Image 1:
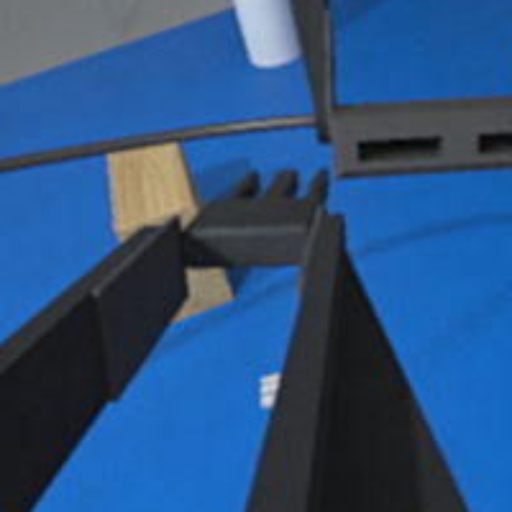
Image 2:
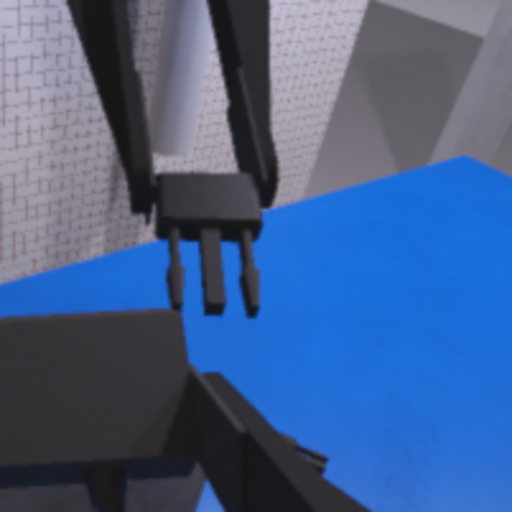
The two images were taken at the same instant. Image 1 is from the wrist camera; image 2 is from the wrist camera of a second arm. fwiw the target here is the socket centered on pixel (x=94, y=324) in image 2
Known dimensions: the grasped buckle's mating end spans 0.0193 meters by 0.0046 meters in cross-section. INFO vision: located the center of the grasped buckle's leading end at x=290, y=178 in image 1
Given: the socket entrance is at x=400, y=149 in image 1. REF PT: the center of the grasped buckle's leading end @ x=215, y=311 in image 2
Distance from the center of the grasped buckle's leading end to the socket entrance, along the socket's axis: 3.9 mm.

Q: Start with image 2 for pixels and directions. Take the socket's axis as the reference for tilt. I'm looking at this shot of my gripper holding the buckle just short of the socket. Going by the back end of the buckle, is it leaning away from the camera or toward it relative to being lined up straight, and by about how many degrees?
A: Away from the camera, 7°
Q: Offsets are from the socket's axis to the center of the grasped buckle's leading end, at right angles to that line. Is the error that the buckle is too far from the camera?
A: Yes
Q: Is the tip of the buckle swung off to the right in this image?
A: No.
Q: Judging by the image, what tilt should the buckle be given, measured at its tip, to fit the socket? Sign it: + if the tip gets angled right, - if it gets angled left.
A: 5°
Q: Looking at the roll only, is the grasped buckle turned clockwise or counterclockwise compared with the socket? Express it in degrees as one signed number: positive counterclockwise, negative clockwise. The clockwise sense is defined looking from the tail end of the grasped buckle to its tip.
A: 0
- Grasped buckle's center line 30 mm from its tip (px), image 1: x=255, y=234
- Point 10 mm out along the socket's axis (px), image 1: x=402, y=157
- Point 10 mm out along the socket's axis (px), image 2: x=91, y=280
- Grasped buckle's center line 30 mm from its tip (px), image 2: x=206, y=202
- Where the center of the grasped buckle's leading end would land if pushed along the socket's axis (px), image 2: x=218, y=328
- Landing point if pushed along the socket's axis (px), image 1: x=292, y=175
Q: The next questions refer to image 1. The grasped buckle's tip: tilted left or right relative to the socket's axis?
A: Right
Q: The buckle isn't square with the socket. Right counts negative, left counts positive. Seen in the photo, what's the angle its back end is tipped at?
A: 5°
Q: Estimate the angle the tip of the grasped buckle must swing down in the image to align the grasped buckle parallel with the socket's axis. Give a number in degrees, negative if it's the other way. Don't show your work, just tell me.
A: +6
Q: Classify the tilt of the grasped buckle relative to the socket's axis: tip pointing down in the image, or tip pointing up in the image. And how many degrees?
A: Up, 6°
